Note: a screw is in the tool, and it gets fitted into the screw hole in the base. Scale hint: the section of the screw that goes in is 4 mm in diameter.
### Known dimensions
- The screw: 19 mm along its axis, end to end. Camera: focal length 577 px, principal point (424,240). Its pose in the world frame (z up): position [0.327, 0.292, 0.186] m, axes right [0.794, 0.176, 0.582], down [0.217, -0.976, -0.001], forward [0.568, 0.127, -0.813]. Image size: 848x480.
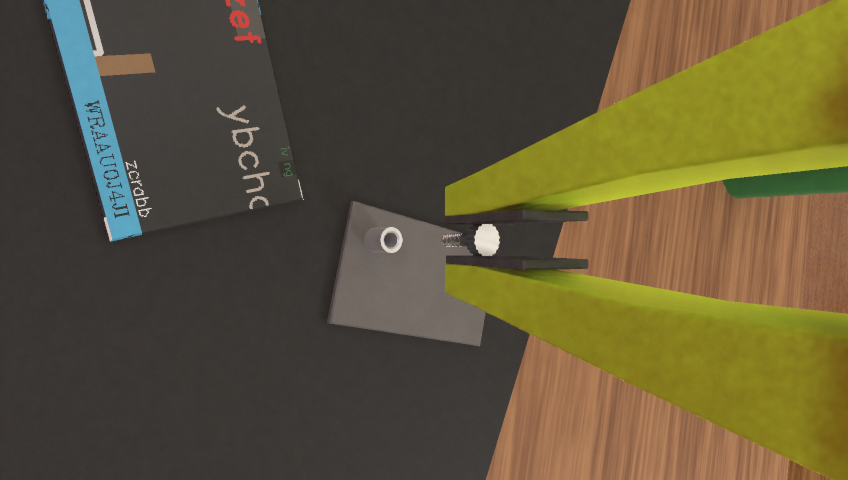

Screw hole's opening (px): (391,240)
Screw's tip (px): (446,239)
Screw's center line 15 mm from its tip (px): (478,239)
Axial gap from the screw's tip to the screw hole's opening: 31 mm
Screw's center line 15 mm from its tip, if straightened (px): (478,239)
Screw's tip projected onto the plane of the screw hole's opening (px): (392,240)
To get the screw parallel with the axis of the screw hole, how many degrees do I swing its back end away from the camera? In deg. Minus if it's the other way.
0
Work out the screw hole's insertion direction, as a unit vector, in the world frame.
[0.00, 0.00, -1.00]
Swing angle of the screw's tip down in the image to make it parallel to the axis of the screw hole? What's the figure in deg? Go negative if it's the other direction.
0
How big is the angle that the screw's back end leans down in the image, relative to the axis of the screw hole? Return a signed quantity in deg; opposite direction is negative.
0
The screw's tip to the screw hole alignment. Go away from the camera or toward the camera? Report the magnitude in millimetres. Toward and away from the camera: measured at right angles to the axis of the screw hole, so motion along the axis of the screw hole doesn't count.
0 mm
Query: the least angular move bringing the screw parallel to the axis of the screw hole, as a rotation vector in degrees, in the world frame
[0, 0, 0]
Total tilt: 0 degrees
